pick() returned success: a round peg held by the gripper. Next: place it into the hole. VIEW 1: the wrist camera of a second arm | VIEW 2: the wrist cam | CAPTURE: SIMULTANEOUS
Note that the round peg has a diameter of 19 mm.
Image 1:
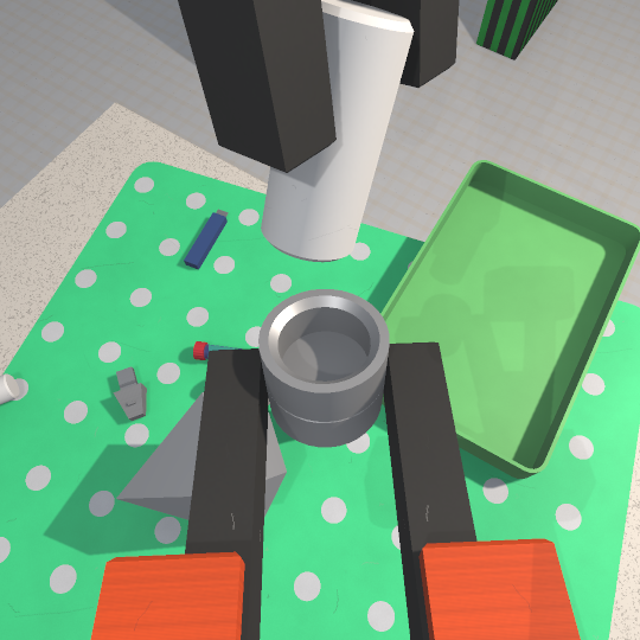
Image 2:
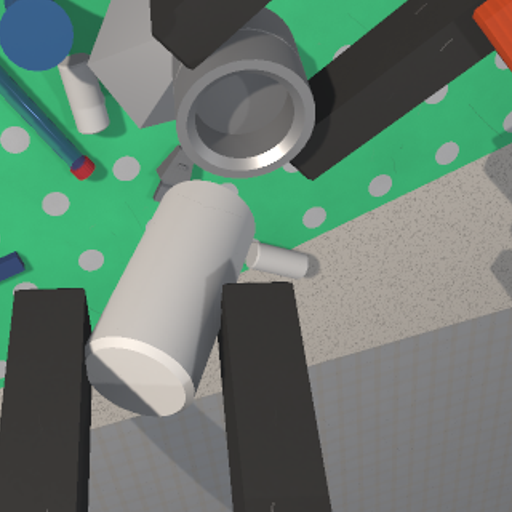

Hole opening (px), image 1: (324, 337)
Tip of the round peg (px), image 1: (307, 240)
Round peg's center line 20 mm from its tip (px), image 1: (328, 141)
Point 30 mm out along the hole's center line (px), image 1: (320, 224)
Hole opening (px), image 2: (245, 123)
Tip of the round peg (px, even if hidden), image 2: (208, 216)
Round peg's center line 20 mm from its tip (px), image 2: (176, 288)
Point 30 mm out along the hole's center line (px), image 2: (265, 225)
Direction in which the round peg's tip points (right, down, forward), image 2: [0.32, -0.68, 0.66]
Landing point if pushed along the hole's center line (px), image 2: (203, 171)
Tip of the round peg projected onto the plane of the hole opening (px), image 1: (310, 289)

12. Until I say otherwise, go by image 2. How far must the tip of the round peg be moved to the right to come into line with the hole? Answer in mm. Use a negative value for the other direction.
9.8

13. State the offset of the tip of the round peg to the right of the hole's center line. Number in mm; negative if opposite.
-9.8

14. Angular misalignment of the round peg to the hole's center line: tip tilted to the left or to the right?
Right

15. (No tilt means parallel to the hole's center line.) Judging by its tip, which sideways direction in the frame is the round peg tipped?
Right

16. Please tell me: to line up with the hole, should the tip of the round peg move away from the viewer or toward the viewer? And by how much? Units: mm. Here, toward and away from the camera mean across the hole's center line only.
9.9 mm toward

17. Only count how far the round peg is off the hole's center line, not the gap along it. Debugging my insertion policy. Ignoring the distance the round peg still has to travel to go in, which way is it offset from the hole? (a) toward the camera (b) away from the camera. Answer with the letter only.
b

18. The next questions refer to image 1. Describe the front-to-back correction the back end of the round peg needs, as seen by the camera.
Leaning toward the camera
